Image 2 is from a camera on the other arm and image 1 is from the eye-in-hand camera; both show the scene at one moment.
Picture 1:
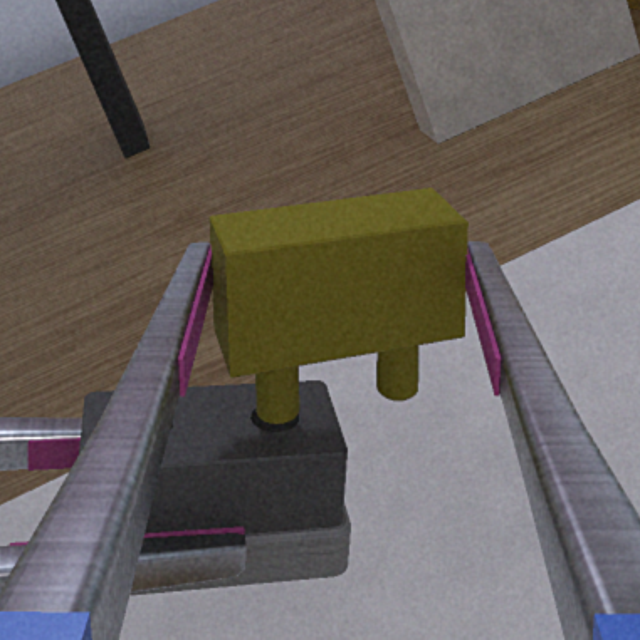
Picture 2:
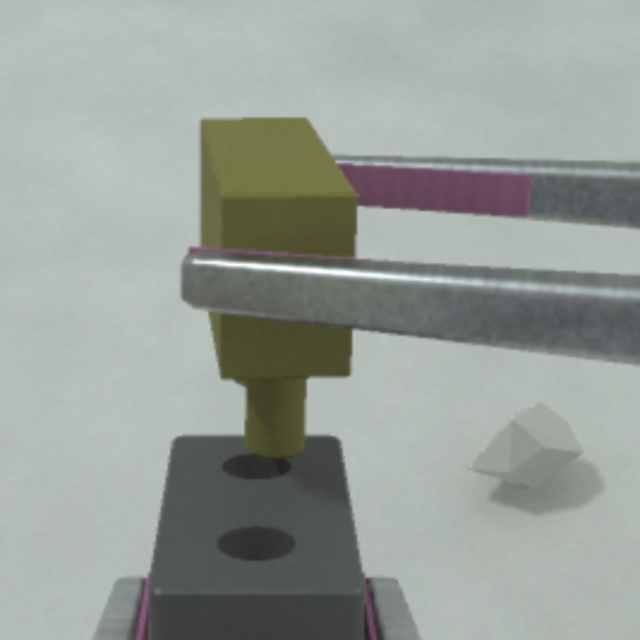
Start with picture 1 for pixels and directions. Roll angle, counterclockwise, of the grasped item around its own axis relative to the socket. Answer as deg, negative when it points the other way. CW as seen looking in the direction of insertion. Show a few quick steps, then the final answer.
Across its leading end, its midline runs from (257, 416) to (416, 387)
Matched to the socket, that would run from (256, 411) to (418, 391)
So it's rolled about 6° counterclockwise
Final answer: 6
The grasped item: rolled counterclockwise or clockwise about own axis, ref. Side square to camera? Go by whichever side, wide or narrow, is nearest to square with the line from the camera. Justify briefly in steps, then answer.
Across its leading end, its midline runs from (257, 416) to (416, 387)
Square to the camera, that would run from (256, 401) to (421, 401)
So it's rolled about 17° counterclockwise
Final answer: counterclockwise
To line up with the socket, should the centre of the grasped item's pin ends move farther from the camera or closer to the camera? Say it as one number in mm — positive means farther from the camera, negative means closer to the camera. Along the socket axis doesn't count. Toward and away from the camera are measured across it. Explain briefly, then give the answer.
Picture 1: leading end at (338, 401), socket at (212, 420)
Picture 2: leading end at (265, 411), socket at (256, 502)
Let g be the gap along the axis, d the offset away from picture 1's camera, and s the offset to the right in picture 1
s ≈ 22.4 mm
In picture 1 it looks 3.2 mm out along the axis: 0.83 g + 0.56 d - 0.04 s = 3.2
In picture 2 it looks 1.2 mm across the axis (right is positive): -0.99 d + 0.17 s = 1.2
Solving: g = 3.2 mm, d = 2.6 mm
Final answer: -2.6
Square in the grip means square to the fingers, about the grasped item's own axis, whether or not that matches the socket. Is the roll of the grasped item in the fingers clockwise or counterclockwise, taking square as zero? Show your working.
Across its leading end, its midline runs from (257, 416) to (416, 387)
Square in the fingers, that would run from (256, 401) to (421, 401)
So it's rolled about 17° counterclockwise
Final answer: counterclockwise
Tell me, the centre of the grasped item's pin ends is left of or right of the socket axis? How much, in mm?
22.4 mm right
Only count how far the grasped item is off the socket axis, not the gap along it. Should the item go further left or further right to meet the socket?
left
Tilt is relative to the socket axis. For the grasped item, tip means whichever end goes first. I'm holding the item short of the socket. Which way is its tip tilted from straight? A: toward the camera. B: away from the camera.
B
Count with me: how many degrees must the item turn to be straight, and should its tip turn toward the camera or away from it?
2 degrees, toward the camera.
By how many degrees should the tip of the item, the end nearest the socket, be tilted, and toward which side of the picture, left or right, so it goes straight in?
4° to the left
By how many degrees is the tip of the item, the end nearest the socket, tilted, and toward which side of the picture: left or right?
4° to the right
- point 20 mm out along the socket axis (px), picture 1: (216, 318)
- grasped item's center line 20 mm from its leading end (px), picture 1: (338, 301)
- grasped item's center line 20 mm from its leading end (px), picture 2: (268, 270)
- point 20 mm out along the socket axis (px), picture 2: (256, 341)
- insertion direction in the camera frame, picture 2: [0.00, 0.97, 0.25]
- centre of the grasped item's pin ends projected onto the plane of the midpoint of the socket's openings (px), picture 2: (265, 434)
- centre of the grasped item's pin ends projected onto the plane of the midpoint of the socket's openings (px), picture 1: (337, 417)
